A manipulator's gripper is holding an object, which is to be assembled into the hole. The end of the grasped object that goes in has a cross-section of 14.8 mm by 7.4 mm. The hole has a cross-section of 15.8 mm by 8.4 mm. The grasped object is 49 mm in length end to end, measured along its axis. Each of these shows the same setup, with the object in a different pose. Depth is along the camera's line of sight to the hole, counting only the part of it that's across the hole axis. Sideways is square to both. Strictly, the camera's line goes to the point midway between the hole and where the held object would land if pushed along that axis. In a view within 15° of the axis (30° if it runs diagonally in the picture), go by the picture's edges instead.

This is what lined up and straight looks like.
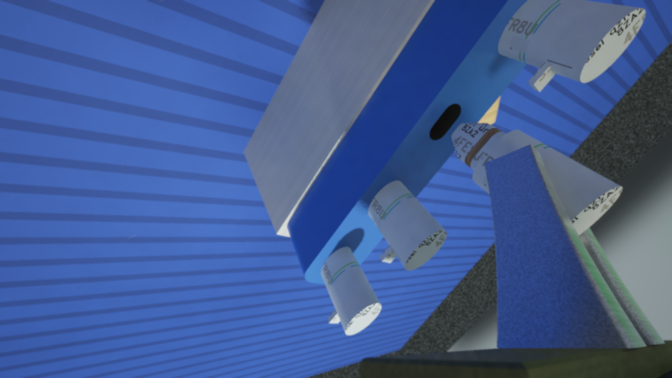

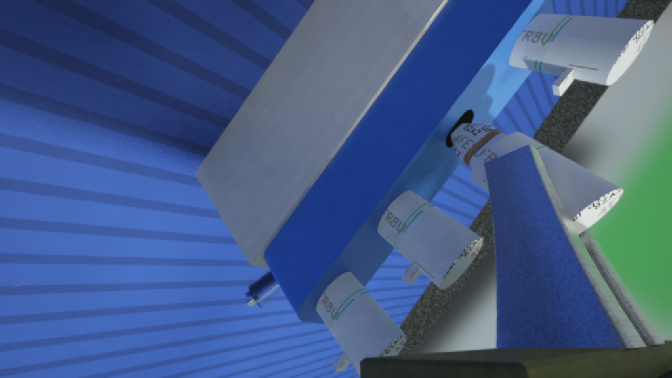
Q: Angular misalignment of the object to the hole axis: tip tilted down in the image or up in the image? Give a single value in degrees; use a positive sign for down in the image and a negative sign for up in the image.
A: -9
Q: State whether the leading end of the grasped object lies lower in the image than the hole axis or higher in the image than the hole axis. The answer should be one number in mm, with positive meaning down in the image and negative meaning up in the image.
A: 1.0
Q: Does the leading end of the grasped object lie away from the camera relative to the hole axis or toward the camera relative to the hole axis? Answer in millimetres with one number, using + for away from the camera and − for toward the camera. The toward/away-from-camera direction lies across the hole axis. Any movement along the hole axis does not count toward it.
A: -1.6
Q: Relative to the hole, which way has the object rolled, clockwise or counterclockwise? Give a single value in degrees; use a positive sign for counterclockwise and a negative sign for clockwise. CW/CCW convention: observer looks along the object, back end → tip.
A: -2
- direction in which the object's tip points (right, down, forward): [-0.36, -0.58, 0.74]

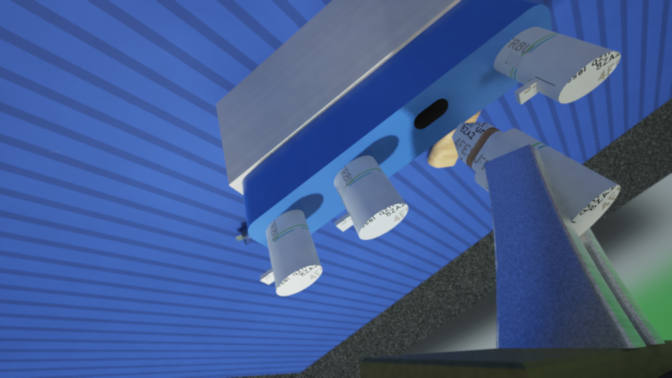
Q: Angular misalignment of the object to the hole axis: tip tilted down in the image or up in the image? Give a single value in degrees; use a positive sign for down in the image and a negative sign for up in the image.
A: 4
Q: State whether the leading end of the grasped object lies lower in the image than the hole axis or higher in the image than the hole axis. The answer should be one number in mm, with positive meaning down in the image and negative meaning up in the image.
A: -1.6
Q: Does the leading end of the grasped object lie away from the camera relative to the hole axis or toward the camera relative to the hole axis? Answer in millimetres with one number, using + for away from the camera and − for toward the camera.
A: 0.6
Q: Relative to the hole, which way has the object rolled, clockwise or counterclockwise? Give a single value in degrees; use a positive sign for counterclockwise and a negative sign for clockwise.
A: 33
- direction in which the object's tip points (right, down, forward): [-0.36, -0.58, 0.74]

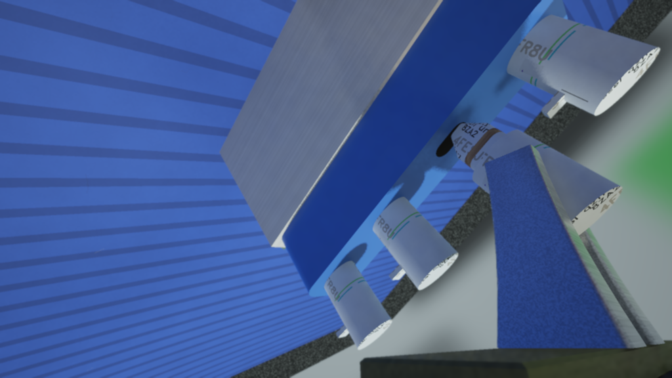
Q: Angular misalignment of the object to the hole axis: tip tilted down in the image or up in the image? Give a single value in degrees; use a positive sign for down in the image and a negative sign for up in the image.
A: 1
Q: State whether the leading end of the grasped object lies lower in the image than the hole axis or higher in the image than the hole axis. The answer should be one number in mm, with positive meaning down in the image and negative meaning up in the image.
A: -3.9
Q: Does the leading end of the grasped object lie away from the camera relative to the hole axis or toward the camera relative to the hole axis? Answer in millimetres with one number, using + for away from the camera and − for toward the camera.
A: -3.2
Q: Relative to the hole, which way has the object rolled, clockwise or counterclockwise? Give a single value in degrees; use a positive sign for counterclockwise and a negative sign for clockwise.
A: 0
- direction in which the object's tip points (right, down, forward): [-0.36, -0.58, 0.74]

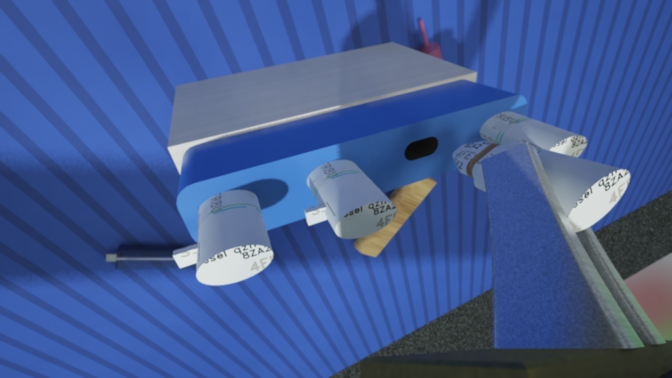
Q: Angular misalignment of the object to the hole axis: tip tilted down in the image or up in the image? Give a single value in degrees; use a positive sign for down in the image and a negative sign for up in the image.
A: 7
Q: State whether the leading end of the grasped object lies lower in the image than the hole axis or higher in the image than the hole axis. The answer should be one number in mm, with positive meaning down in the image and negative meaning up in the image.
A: -6.4
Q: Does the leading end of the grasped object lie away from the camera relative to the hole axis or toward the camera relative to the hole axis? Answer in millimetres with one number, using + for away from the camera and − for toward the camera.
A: 5.8
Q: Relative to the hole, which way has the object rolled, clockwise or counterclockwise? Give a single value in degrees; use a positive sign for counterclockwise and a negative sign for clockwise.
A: 24
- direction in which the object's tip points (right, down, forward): [-0.32, -0.34, 0.88]

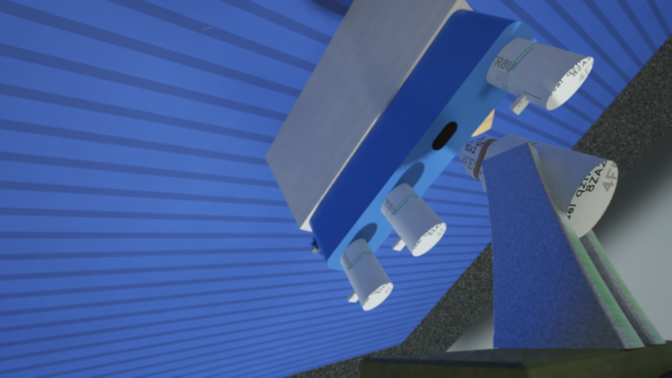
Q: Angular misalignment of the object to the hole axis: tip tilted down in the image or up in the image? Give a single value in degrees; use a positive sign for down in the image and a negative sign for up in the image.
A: 9
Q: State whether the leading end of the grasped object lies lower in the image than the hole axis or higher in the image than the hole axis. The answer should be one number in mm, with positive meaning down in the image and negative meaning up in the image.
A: 0.0
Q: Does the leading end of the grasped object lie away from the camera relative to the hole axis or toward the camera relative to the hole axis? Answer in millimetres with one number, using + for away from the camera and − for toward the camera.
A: -15.2
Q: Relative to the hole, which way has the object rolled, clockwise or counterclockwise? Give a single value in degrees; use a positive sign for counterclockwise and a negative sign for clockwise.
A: 19
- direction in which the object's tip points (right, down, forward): [-0.22, -0.35, 0.91]

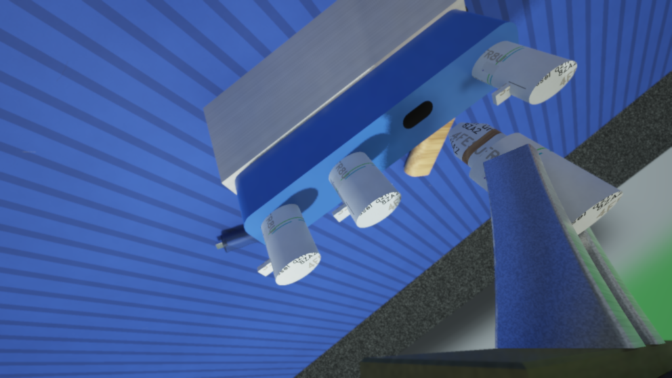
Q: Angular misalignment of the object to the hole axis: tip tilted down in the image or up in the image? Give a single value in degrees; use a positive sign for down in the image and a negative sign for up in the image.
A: 0
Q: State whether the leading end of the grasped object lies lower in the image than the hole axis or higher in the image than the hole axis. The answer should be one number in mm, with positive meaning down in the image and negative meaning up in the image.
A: -3.7
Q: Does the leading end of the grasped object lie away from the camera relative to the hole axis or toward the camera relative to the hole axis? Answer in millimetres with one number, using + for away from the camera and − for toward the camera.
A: -6.9
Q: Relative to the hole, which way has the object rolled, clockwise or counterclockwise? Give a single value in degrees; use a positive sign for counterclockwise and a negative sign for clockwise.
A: 2
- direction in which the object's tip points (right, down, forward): [-0.40, -0.59, 0.70]

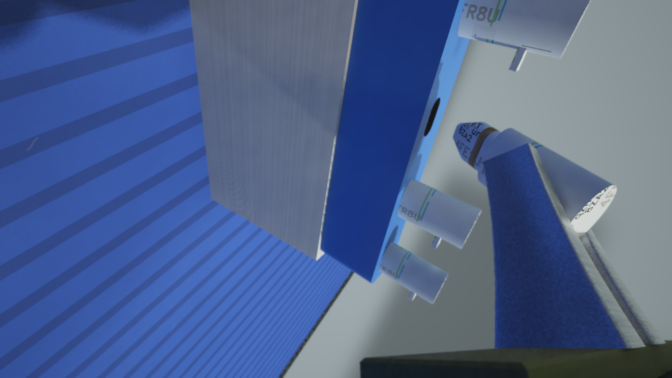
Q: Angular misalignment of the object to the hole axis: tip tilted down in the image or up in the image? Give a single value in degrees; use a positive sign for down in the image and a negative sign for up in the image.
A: -11
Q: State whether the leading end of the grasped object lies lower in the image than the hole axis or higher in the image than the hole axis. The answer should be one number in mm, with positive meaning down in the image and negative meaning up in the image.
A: 1.5
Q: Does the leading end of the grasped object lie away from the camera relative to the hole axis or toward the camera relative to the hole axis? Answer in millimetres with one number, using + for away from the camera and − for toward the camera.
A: -2.4
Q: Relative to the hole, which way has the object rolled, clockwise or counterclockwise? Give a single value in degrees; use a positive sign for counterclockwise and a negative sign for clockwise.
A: 2
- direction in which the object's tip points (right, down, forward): [-0.36, -0.58, 0.74]
